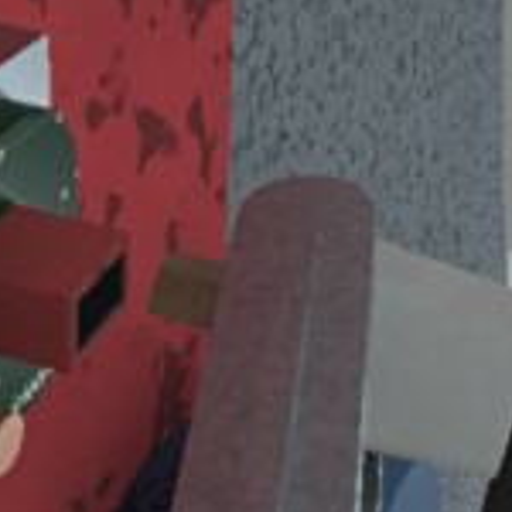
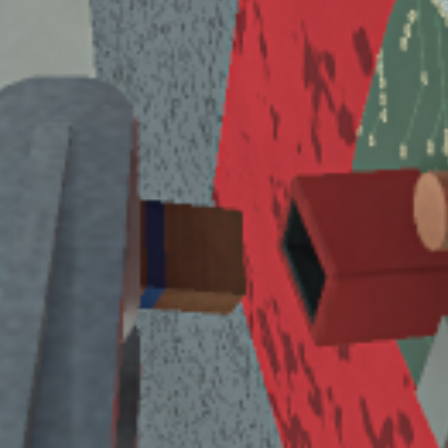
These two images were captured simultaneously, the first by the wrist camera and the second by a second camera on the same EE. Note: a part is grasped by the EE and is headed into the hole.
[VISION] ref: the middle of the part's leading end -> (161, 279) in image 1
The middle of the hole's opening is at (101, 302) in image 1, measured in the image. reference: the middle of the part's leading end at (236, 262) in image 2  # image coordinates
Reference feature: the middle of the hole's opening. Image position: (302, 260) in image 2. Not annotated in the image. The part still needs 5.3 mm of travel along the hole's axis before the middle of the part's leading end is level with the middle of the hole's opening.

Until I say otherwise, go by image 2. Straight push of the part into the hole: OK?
Not yet. Swing the part's back end 9.6° down in the image, pivoting on its tip. Twist it 20.3° counterclockwise, as seen from its back end. Move the part 4 mm towards the camera. Then slide it straight in.

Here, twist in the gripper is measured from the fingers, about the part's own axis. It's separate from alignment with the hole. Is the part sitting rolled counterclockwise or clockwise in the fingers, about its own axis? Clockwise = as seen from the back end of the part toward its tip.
Clockwise
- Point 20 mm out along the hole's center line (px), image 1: (283, 350)
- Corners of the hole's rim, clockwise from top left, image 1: (123, 254), (122, 301), (78, 352), (78, 303)
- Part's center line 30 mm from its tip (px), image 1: (438, 360)
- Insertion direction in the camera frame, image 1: [-0.96, -0.23, 0.14]
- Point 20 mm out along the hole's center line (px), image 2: (94, 277)
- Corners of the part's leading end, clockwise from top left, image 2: (242, 212), (246, 293), (231, 312), (227, 233)
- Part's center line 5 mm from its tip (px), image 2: (186, 257)
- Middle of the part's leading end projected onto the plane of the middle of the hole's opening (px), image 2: (289, 258)
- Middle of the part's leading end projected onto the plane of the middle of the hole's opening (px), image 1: (114, 267)
